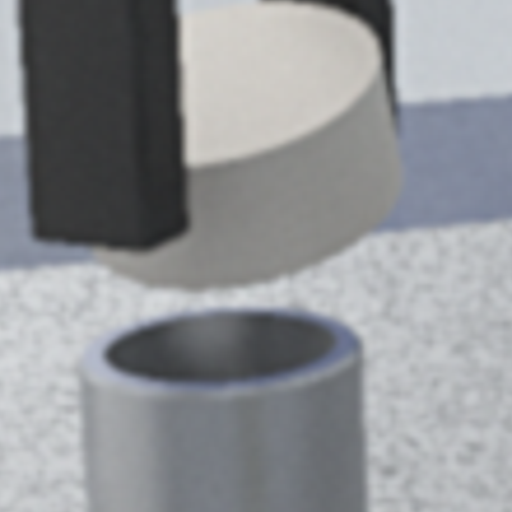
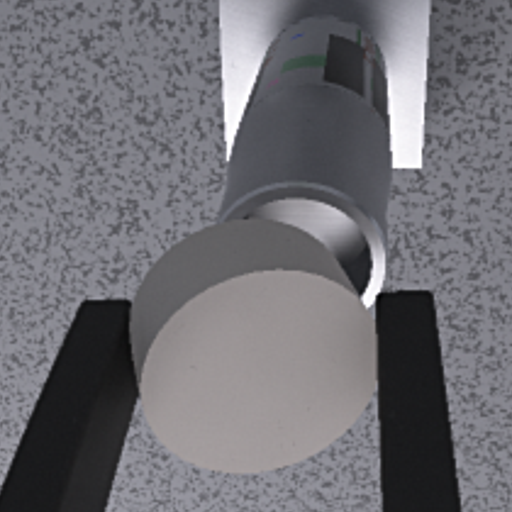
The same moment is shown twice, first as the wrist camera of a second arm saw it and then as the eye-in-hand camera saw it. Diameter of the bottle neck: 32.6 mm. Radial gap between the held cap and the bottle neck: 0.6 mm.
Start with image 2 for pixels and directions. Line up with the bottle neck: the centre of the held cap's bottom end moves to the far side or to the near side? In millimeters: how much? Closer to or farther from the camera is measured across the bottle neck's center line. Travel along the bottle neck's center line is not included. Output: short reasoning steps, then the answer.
Image 2: leading end at (241, 320), bottle neck at (297, 265)
Image 1: leading end at (246, 202), bottle neck at (221, 346)
Let g be the gap along the axis, d the offset away from image 2's camera, and s the offset to the right in image 2
s ≈ -8.1 mm
In image 2 it looks 10.1 mm out along the axis: 0.53 g + 0.85 d + 0.04 s = 10.1
In image 1 it looks 16.7 mm out along the axis: 0.95 g + 0.22 d - 0.22 s = 16.7
Solving: g = 15.0 mm, d = 2.9 mm
=> 2.9 mm to the near side

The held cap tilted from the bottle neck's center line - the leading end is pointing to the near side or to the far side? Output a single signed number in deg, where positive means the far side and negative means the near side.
5

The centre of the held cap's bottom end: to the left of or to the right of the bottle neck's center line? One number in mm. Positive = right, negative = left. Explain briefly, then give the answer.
Leading end at (241, 320), bottle neck at (297, 265)
Gap along the axis ≈ 15.0 mm
Pushed straight on, it lands at (250, 271)
Its miss has a component of 45.3 px left
Scale that way ≈ 5.57 px/mm
Offset = 45.3 / 5.57 = 8.1 mm
=> -8.1

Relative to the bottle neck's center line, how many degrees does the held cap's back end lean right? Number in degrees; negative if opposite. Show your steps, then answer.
Leading end at (241, 320)
10 mm back along its center line: (254, 354)
If it were straight, that would be at (233, 358)
The difference has a component of 20.0 px right
At about 6.4 px/mm, that's 20.0 / 6.4 = 3.1 mm
Its back end leans asin(3.1 / 10) = 18° that way, so its leading end points left
=> 18

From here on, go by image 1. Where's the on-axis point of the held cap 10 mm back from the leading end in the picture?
(229, 130)

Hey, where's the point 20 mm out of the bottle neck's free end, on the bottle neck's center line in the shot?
(213, 178)

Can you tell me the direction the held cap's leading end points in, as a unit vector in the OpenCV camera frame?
[0.10, 0.86, 0.50]

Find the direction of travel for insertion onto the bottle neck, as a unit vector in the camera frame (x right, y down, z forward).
[0.00, 0.98, 0.21]

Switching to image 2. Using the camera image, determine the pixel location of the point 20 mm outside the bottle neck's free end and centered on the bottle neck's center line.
(290, 331)

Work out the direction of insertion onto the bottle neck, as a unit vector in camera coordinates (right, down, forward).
[-0.07, -0.59, 0.80]

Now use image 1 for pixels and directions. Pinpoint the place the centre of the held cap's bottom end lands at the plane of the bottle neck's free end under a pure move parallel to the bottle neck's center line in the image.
(252, 324)

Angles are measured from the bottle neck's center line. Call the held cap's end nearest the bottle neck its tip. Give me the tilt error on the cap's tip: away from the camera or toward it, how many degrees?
Away from the camera, 17°

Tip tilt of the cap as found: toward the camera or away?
As found, the tip is tilted 17° away from the camera.
